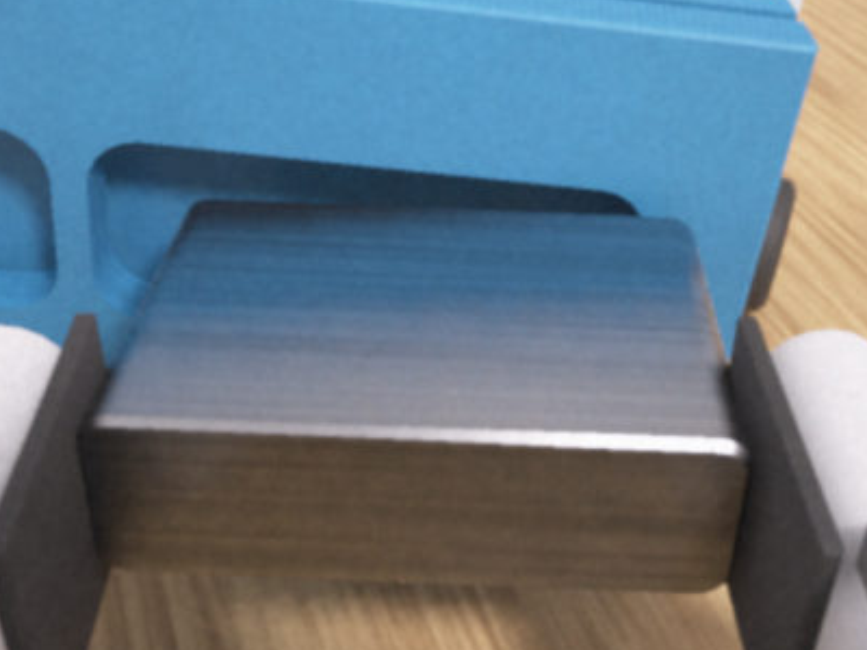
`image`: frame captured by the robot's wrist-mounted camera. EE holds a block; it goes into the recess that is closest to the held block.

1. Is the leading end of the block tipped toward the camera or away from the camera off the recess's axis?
away
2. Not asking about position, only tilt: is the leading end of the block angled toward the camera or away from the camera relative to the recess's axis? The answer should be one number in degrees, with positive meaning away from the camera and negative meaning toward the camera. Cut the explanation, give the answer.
+2
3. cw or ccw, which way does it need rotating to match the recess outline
cw
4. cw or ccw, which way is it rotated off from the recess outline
ccw
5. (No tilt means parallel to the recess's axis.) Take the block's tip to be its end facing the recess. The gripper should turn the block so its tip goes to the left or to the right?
So the tip goes to the left.
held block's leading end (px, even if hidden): [439, 274]
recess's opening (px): [367, 257]
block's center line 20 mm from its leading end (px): [424, 409]
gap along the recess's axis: 2.0 mm
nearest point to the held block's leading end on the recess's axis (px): [366, 269]
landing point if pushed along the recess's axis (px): [439, 262]
